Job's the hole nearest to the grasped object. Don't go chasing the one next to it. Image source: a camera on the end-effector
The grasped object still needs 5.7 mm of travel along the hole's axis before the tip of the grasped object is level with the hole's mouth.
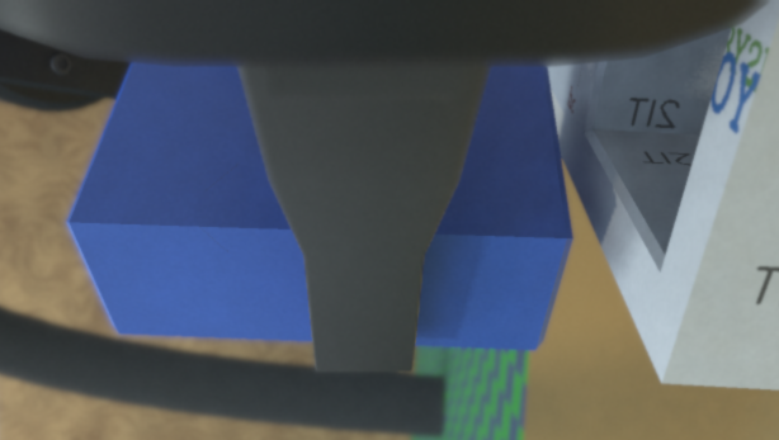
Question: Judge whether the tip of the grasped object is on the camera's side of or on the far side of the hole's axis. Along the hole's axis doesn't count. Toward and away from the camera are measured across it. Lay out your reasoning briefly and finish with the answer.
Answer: Tip at (545, 200), hole at (640, 86)
Gap along the axis ≈ 5.7 mm
Pushed straight in, it lands at (580, 202)
Its miss has a component of 45.1 px away from the camera
Scale that way ≈ 1.96 px/mm
Offset = 45.1 / 1.96 = 23.0 mm
So: Far side
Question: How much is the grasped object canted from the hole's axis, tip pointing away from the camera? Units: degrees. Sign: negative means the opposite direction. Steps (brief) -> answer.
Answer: If it were straight, the grasped object would be seen about 78° from end-on
It's seen about 80° from end-on
Its tail end leans 80 - 78 = 2° away from the camera, so its tip points towards the camera
So: -2
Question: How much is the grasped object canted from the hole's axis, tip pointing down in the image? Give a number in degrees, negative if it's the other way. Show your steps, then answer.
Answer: Tip at (545, 200)
50 mm back along its center line: (239, 191)
If it were straight, that would be at (237, 183)
The difference has a component of 8.2 px down in the image
At about 6.16 px/mm, that's 8.2 / 6.16 = 1.3 mm
Its tail end leans asin(1.3 / 50) = 1° that way, so its tip points up in the image
So: -1
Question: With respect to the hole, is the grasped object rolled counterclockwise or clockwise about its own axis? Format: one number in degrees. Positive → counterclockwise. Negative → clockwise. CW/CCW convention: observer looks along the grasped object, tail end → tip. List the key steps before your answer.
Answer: Across its tip, its midline runs from (534, 249) to (559, 143)
Matched to the hole, that would run from (536, 263) to (556, 130)
So it's rolled about 19° clockwise
So: -19
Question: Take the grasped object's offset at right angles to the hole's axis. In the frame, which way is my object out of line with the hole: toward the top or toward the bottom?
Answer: bottom
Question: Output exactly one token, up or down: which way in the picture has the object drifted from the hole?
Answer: down
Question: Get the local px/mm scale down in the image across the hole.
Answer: 8.1
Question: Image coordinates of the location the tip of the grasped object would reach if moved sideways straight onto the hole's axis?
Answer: (596, 83)
